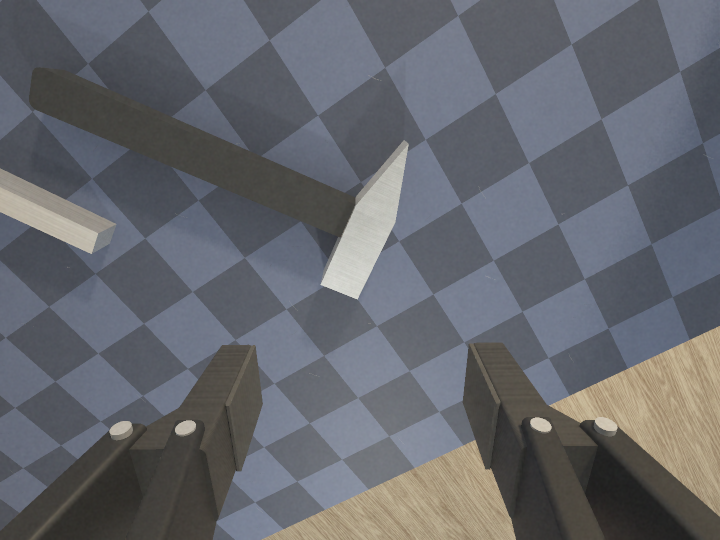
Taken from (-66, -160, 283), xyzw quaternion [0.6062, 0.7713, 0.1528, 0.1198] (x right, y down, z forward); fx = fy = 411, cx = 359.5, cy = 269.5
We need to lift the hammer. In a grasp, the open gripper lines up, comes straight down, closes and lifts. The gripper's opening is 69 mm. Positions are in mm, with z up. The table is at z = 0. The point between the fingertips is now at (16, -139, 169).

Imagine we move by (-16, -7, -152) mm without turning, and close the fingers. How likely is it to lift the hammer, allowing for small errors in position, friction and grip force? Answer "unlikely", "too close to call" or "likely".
unlikely
